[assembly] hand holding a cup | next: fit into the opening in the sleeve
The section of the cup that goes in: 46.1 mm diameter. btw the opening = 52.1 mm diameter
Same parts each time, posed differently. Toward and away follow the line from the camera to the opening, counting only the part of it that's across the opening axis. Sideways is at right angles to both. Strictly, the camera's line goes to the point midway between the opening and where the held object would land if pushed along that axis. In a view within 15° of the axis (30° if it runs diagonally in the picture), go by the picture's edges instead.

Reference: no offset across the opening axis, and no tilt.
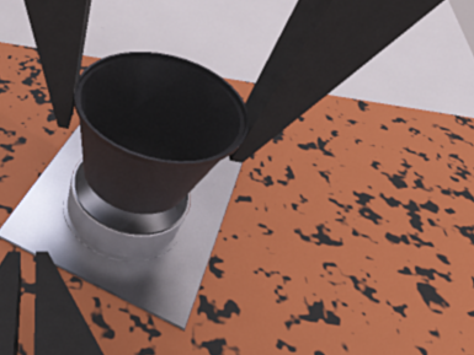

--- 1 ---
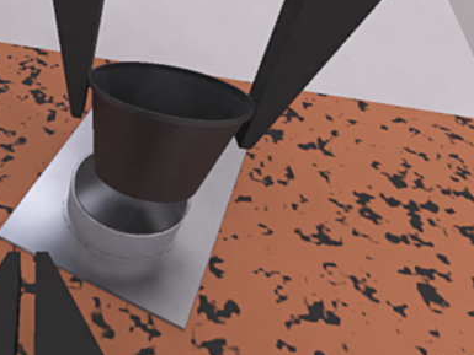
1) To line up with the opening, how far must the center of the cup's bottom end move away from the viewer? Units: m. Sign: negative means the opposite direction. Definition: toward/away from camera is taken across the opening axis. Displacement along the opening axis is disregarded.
-0.0022
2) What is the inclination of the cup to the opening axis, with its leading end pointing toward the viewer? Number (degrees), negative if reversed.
17

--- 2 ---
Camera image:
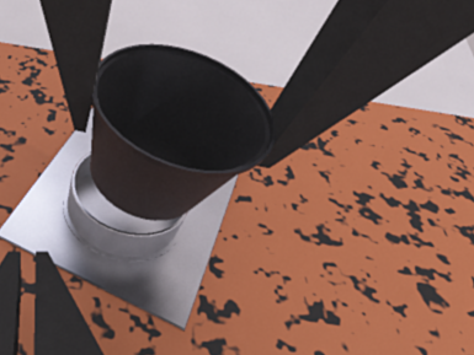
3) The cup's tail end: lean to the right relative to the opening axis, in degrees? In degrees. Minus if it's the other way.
5
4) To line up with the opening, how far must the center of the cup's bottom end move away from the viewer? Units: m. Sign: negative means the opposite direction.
0.0074
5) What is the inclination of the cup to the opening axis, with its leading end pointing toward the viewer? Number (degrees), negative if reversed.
-1

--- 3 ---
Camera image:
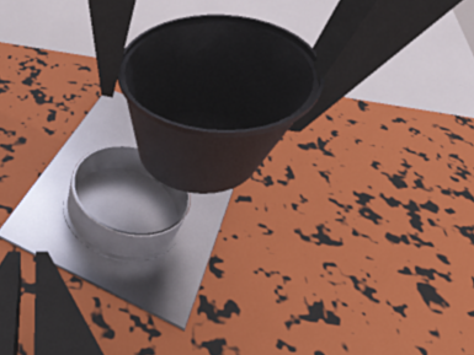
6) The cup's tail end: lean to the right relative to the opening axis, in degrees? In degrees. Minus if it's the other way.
-10
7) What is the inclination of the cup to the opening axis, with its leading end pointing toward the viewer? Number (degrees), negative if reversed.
-5

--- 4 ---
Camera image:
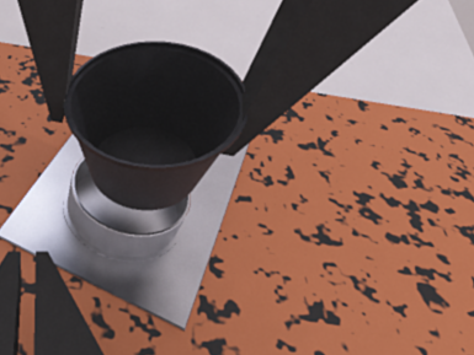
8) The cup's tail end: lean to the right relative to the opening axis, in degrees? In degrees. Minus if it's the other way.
-8
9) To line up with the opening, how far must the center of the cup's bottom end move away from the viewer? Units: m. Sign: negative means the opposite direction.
-0.0012
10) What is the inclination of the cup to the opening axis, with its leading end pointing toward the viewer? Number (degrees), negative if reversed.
-8

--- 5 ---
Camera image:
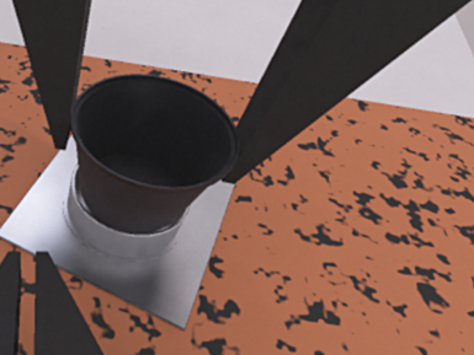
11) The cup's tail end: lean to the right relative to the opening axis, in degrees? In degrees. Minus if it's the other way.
0
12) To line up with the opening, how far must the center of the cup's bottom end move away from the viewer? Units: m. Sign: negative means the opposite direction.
0.0028
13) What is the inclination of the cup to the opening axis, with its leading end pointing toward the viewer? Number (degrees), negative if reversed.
0

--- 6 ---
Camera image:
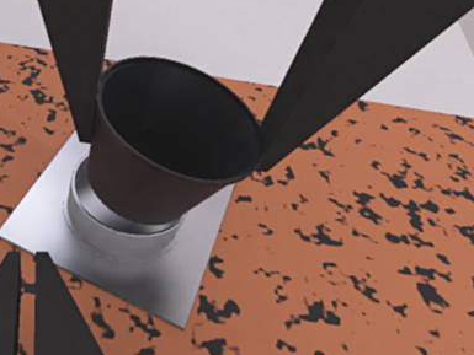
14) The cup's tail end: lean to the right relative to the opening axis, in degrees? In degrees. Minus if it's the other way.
9
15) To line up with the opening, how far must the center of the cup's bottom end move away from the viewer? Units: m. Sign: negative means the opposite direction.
0.0050

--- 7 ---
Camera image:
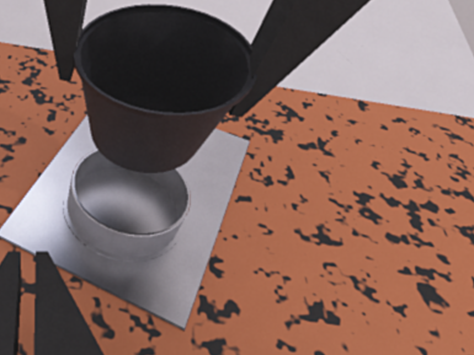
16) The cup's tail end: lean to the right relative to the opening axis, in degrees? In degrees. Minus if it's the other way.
-3
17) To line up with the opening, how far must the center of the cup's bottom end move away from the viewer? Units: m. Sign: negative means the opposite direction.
-0.0111
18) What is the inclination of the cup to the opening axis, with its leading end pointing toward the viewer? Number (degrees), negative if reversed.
-4
